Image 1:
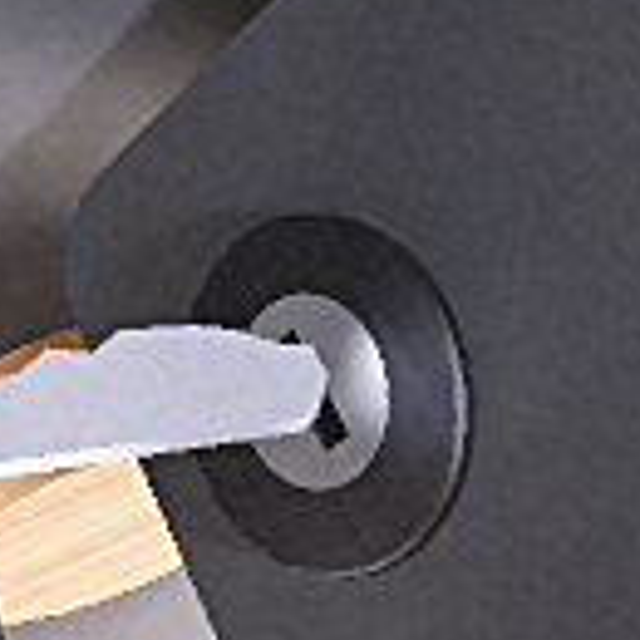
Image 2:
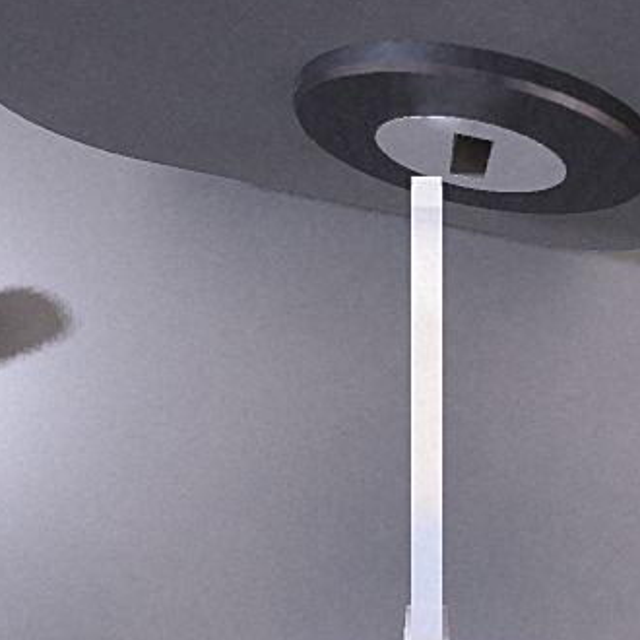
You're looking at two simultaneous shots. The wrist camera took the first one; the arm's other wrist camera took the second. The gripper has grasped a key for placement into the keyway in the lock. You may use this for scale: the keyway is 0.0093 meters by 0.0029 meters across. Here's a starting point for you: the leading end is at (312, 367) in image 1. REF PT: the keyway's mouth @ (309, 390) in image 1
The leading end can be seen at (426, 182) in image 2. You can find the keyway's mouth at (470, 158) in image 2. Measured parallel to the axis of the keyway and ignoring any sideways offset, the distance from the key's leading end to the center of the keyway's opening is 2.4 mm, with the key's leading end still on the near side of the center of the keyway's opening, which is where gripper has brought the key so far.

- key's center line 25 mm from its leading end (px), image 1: (38, 404)
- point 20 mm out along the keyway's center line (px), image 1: (126, 387)
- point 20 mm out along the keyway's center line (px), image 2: (417, 417)
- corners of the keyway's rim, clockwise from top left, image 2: (453, 131), (494, 140), (483, 180), (449, 173)
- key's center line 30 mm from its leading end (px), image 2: (426, 576)
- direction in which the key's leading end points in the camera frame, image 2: [0.00, -1.00, -0.02]
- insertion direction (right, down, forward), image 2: [0.20, -0.98, -0.03]
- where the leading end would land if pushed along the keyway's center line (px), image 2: (432, 151)
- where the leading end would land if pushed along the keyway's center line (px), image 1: (332, 368)
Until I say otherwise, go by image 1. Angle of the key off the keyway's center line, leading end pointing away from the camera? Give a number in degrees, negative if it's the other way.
-10
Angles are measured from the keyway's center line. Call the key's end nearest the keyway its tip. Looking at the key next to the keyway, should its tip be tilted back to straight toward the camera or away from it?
Its tip should be tilted back away from the camera.
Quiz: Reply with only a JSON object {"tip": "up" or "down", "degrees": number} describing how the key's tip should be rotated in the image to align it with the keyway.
{"tip": "down", "degrees": 7}
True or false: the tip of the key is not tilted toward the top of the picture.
False
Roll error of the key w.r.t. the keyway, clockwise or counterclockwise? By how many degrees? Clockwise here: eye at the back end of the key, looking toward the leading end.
0°
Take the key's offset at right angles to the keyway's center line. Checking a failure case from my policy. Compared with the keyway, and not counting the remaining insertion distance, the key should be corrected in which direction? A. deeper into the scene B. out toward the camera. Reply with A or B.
A
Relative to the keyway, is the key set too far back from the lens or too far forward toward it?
Too far forward toward the lens, 2.4 mm.
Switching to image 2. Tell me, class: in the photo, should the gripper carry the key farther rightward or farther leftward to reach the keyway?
It should carry it farther rightward.
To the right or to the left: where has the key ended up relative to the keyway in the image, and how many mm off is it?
To the left, 2.9 mm
